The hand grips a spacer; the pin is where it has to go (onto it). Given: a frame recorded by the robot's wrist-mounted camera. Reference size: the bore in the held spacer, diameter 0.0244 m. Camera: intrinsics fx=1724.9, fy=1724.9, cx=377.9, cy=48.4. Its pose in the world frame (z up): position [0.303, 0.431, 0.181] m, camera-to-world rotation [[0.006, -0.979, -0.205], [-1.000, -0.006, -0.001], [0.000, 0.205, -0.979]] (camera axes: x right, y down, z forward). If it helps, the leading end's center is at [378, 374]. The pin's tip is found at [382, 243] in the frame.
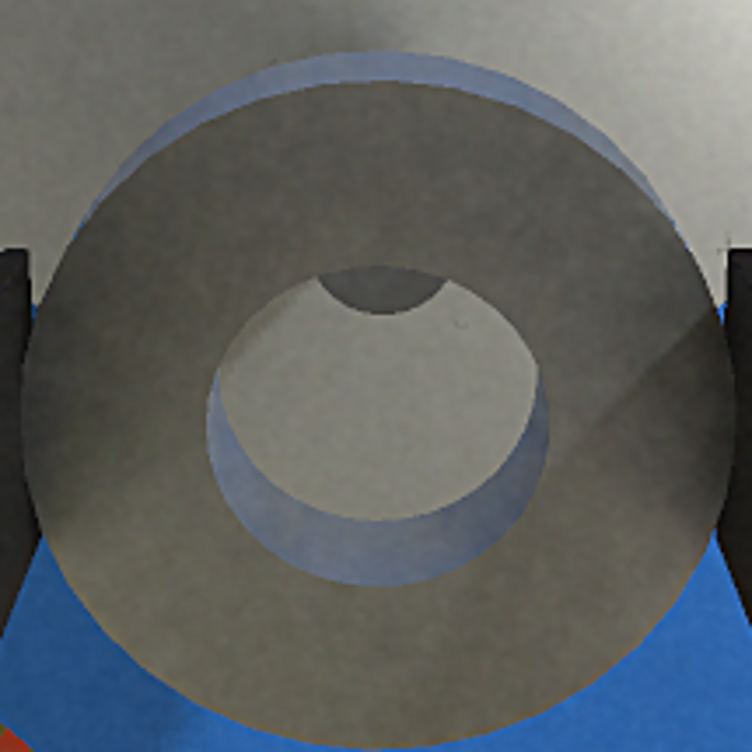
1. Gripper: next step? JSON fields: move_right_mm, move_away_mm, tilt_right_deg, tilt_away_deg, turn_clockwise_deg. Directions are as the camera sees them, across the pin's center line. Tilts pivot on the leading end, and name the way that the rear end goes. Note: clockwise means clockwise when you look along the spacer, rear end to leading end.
{"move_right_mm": 0.4, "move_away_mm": -0.9, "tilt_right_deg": 0, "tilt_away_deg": 0, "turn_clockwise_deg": 0}

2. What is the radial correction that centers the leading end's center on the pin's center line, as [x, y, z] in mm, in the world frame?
[0.9, -0.4, 0.0]

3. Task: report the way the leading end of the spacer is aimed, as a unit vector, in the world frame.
[0.00, 0.00, -1.00]

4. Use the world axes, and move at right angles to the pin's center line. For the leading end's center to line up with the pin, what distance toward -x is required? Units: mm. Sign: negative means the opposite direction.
-1

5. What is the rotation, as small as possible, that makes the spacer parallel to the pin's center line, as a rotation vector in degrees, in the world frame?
[0, 0, 0]

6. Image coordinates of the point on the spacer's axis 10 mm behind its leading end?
[378, 429]

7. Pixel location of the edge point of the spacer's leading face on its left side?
[47, 375]

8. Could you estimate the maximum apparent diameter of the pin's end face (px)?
150 px

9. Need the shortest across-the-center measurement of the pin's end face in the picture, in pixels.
142 px

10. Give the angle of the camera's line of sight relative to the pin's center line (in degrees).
18°

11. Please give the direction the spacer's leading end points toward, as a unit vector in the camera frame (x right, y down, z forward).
[0.00, -0.21, 0.98]

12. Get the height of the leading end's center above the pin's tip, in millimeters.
29 mm

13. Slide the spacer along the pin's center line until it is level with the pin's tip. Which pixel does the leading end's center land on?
[378, 252]

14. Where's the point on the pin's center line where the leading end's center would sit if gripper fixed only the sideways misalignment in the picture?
[383, 363]

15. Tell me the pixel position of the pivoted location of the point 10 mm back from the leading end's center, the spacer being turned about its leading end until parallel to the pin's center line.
[378, 428]
